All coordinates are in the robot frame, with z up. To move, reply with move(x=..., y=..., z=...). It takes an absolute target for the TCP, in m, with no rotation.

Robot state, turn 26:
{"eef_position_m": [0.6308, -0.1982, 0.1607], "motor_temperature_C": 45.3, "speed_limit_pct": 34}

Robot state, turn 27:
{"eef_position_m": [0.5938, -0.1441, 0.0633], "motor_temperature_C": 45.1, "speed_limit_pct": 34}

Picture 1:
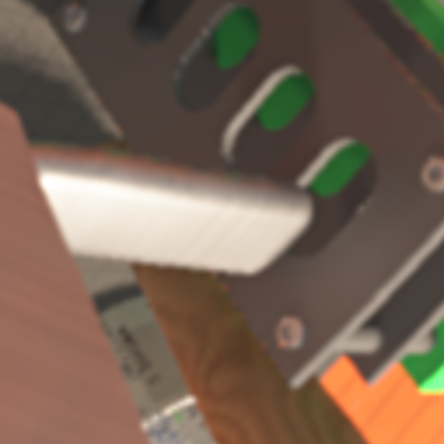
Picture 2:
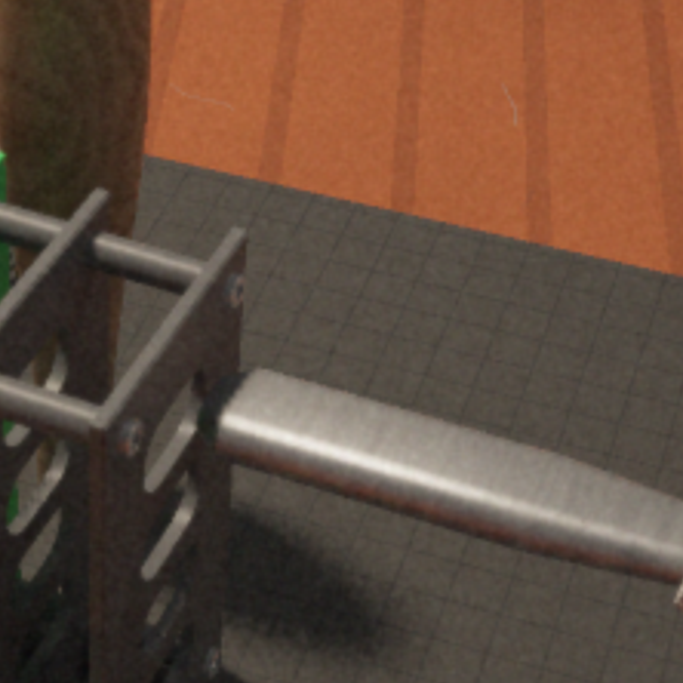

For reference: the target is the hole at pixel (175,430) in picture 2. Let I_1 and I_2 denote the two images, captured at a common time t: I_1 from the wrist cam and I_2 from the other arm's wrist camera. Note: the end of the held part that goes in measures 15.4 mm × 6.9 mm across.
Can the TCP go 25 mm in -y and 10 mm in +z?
move(x=0.5938, y=-0.1691, z=0.0733)
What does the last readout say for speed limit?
34%
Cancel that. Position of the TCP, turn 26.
[0.6308, -0.1982, 0.1607]
